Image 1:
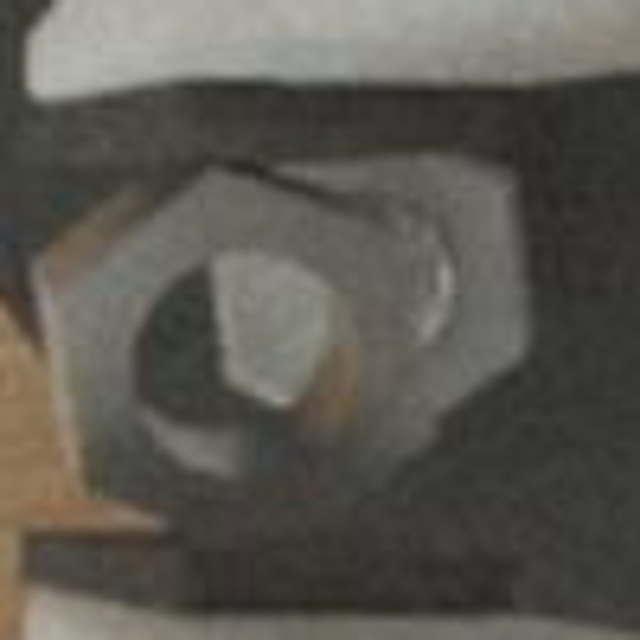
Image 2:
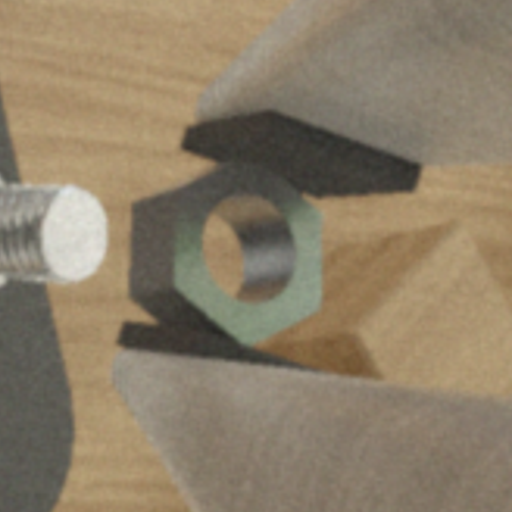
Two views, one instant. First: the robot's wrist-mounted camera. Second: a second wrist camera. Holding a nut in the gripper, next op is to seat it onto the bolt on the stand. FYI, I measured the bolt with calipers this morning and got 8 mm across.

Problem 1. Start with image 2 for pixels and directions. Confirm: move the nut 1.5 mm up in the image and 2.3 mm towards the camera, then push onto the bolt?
No. Swing the nut's tail end 10.4° down in the image and 15.1° away from the camera, pivoting on its leading end. Then make that move, and guide it straight on.
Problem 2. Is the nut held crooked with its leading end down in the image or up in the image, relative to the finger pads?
down
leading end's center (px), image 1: (215, 325)
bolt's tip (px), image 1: (322, 318)
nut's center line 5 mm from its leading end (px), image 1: (236, 355)
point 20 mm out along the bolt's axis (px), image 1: (252, 376)
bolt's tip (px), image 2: (75, 235)
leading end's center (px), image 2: (199, 261)
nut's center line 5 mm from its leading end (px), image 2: (236, 252)
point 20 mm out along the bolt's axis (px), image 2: (269, 246)
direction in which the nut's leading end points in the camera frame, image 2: [-0.39, 0.18, 0.90]
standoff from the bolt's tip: 11.3 mm
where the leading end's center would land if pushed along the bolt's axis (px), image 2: (94, 254)
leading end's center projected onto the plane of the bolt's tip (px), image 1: (257, 296)
